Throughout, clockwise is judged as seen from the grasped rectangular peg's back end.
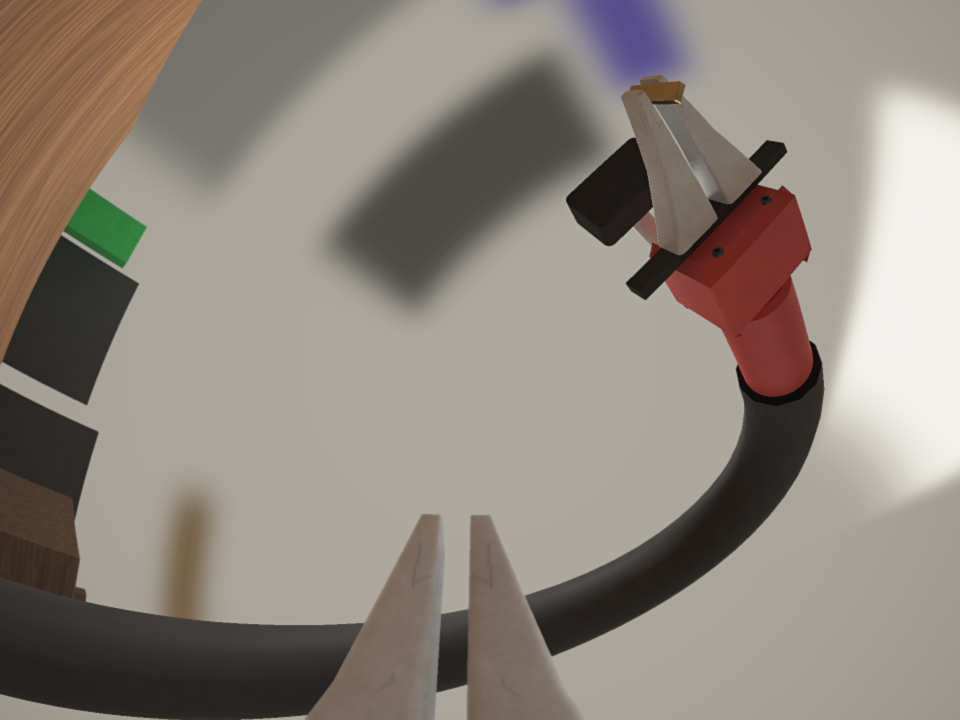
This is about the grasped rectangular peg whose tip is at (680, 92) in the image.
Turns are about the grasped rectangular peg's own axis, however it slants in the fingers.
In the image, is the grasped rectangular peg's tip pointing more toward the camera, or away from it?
Toward
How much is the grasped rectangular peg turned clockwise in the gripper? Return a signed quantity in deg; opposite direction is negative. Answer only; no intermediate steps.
31
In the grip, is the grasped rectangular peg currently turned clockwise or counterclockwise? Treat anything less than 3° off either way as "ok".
Clockwise
